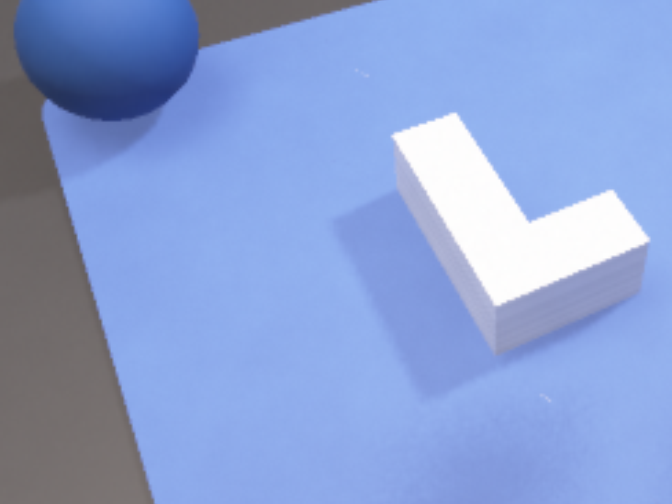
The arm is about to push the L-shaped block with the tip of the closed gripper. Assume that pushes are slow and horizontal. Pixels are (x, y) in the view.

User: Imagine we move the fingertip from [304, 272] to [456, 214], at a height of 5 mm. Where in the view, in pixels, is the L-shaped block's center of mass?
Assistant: [505, 237]

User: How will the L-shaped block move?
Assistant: It slides, and turns clockwise by about 35° (seen from above).
